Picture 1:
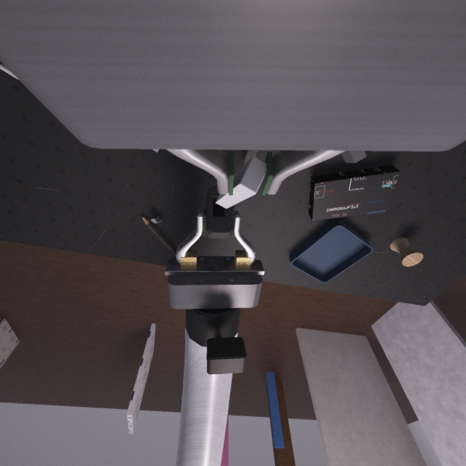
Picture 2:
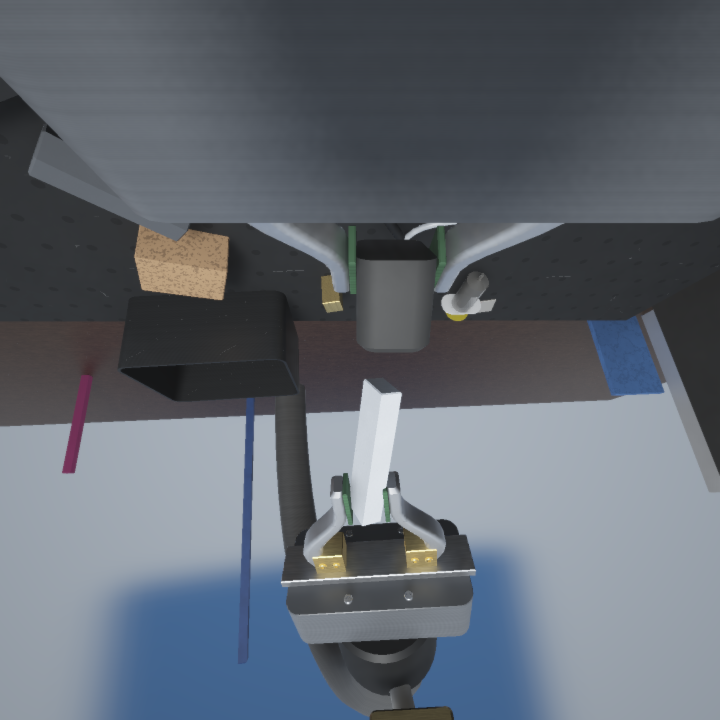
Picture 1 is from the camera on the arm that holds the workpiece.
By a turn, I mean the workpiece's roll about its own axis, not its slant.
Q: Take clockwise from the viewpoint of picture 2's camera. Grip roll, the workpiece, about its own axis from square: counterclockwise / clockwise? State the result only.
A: Counterclockwise
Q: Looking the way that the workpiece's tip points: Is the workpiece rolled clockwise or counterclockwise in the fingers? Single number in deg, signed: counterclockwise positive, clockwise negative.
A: -26.6
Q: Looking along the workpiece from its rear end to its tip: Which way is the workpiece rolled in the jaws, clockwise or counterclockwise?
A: Clockwise
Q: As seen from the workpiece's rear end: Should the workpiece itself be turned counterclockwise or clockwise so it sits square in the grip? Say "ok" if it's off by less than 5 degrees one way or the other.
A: Counterclockwise
